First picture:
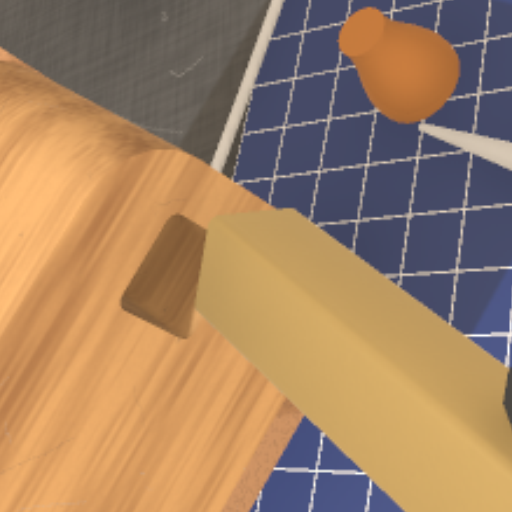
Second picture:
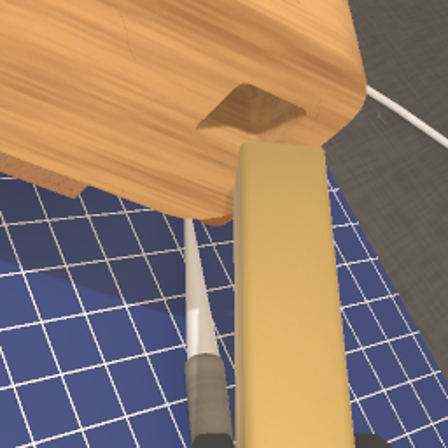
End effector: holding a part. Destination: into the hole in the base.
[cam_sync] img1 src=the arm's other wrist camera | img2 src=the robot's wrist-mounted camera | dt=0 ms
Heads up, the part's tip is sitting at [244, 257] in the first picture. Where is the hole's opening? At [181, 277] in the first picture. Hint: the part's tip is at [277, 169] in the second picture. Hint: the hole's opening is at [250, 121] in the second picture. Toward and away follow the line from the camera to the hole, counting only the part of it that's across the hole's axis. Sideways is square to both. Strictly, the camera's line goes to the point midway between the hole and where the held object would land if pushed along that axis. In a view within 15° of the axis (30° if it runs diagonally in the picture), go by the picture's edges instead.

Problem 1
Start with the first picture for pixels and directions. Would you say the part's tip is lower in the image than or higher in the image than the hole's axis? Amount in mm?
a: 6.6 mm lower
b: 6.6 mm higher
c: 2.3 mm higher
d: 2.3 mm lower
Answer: b
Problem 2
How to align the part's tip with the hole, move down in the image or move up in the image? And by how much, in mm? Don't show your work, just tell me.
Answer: Down, 6.6 mm
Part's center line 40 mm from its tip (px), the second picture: [288, 378]
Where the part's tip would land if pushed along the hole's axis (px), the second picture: [273, 140]
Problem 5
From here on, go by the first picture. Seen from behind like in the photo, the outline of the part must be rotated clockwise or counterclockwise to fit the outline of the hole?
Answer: clockwise
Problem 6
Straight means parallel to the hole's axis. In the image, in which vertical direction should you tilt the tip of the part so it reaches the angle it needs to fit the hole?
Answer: Down
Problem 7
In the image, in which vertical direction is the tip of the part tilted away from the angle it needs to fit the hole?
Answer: Up
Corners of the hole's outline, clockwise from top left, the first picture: [173, 209], [242, 250], [188, 342], [115, 306]
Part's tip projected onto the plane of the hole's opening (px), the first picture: [215, 240]
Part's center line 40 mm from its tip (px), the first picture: [441, 424]
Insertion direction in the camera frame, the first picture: [-0.60, -0.24, 0.76]
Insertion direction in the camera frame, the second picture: [0.01, -0.76, 0.65]
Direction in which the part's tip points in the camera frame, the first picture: [-0.53, -0.32, 0.78]
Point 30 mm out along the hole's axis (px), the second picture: [268, 270]
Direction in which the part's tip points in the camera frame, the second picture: [0.09, -0.71, 0.70]
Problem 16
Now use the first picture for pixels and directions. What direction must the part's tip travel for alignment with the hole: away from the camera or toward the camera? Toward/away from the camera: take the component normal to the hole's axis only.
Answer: Toward
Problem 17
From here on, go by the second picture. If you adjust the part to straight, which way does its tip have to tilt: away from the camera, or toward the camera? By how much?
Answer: Toward the camera, 5 degrees
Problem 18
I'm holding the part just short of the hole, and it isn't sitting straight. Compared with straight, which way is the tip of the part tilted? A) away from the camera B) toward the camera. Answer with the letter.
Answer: A
